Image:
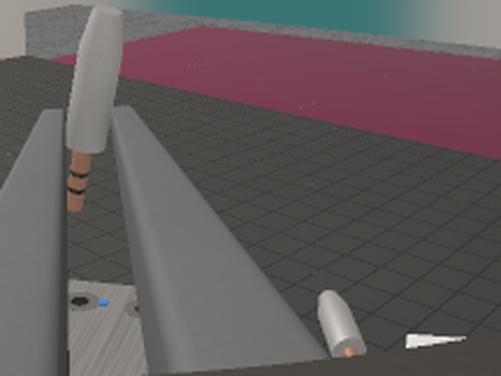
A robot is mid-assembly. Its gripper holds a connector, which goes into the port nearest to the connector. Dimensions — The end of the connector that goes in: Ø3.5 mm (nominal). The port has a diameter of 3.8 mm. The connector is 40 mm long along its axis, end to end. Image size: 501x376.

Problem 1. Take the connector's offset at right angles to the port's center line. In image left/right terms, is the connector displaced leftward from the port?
Yes
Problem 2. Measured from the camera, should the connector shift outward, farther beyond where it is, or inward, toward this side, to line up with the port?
Inward
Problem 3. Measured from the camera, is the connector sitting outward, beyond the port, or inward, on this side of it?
Outward
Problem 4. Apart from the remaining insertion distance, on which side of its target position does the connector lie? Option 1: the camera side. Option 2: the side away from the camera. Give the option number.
2
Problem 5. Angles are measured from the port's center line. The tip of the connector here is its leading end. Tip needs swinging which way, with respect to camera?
Toward the camera.
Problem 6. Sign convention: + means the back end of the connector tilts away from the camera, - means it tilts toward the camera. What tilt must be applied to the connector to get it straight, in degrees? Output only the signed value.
+8
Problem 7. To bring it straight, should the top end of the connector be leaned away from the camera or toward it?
Lean it 8 degrees away from the camera.
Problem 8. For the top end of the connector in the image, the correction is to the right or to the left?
left
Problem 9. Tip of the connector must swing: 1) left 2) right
2
